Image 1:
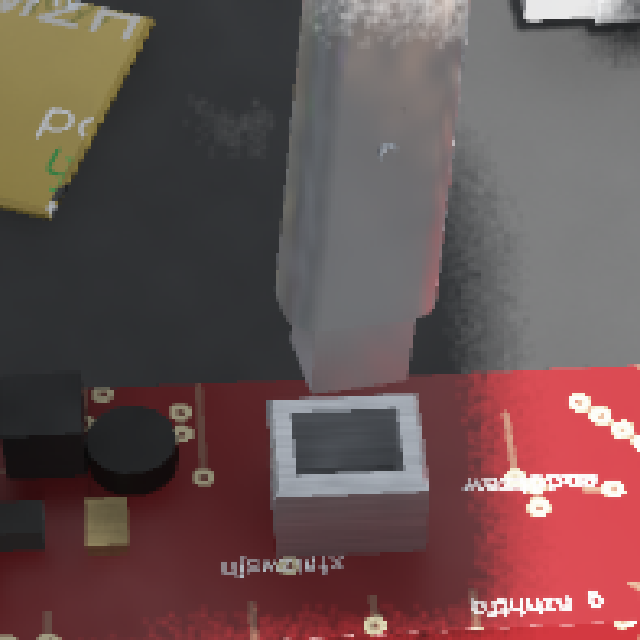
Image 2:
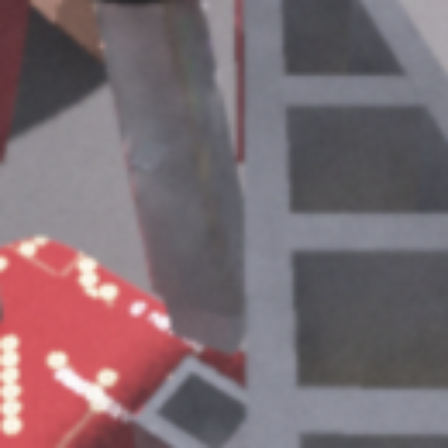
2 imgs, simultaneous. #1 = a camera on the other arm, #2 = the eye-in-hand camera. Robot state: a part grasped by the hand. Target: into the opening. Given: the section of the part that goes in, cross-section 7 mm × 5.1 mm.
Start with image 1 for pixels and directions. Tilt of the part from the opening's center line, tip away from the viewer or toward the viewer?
Toward
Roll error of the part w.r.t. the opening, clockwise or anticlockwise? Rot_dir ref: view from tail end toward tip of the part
Anticlockwise
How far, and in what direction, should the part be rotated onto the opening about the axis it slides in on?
11 degrees clockwise
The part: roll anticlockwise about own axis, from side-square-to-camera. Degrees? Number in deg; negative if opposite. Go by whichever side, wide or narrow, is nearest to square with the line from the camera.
20
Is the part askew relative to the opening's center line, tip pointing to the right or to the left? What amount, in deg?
Left, 4°
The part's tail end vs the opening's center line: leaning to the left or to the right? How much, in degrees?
Right, 4°
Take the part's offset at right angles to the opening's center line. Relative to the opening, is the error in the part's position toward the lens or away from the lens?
Toward the lens
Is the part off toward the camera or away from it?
toward
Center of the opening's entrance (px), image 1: (347, 441)
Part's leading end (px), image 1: (348, 363)
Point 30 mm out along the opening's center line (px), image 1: (352, 124)
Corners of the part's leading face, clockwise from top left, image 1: (290, 344), (386, 331), (407, 382), (310, 396)
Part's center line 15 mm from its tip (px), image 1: (366, 194)
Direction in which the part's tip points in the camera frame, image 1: [-0.11, 0.57, 0.82]
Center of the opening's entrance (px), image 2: (204, 411)
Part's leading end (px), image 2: (214, 326)
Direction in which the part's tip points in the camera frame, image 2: [0.15, 0.83, 0.54]
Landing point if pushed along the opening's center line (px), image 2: (220, 395)
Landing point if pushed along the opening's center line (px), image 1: (347, 466)
